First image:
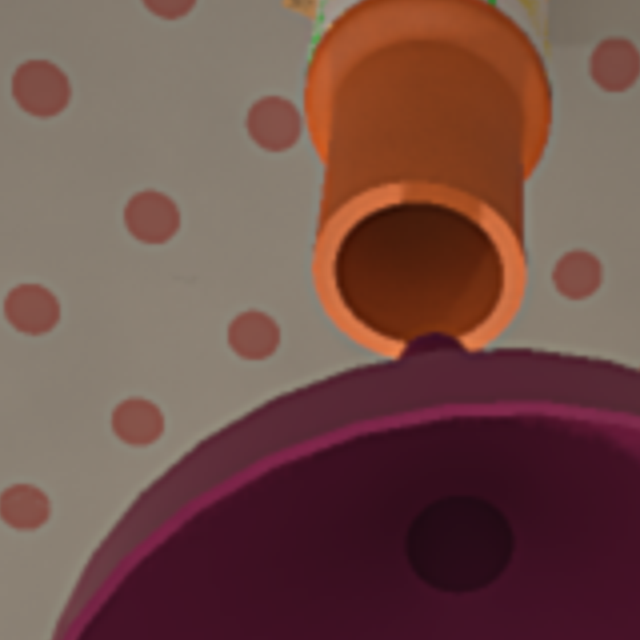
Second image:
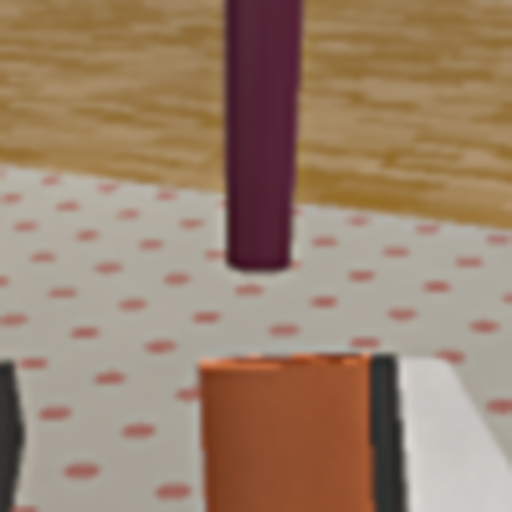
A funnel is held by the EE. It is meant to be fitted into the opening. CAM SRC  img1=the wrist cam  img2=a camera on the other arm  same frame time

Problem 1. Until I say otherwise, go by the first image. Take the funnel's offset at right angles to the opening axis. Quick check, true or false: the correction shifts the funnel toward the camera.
True
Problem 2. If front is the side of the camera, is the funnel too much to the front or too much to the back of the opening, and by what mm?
Too much to the back, 4.2 mm.
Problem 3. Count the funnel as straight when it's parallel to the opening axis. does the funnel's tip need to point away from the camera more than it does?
no
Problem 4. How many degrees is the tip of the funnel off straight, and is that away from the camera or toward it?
18°, away from the camera
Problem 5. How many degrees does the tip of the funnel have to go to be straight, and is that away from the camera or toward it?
18°, toward the camera
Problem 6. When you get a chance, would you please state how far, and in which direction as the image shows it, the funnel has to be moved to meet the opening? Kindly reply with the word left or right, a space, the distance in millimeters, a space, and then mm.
left 2.4 mm
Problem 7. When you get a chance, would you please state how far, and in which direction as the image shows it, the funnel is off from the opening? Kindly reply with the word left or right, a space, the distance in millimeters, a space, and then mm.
right 2.4 mm
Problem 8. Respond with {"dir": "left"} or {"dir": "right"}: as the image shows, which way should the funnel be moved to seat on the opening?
{"dir": "left"}
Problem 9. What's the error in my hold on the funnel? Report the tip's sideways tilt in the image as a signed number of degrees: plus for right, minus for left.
-3°
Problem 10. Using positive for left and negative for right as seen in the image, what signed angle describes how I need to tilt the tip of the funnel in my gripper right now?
-3°
